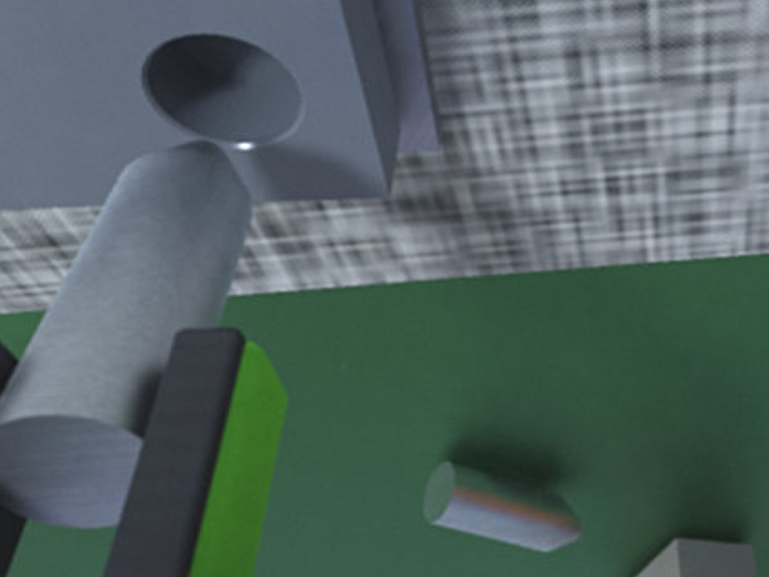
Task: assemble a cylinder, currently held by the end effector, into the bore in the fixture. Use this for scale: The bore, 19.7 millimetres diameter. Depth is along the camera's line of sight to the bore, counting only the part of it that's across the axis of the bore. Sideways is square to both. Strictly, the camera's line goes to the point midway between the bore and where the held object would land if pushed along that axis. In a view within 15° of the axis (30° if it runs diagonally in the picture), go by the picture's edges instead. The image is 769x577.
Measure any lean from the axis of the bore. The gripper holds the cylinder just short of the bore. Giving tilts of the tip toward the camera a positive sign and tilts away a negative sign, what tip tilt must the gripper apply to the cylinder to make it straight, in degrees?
+12°
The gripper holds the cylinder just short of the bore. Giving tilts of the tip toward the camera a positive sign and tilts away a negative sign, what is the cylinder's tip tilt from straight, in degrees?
-12°
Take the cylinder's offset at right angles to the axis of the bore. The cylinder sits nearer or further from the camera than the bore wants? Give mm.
Further, 3.4 mm.
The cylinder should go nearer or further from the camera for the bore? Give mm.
Nearer, 3.4 mm.
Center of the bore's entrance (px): [224, 94]
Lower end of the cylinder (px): [204, 158]
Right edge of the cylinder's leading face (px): [227, 166]
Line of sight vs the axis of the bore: 47°
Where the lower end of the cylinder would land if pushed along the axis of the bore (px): [220, 111]
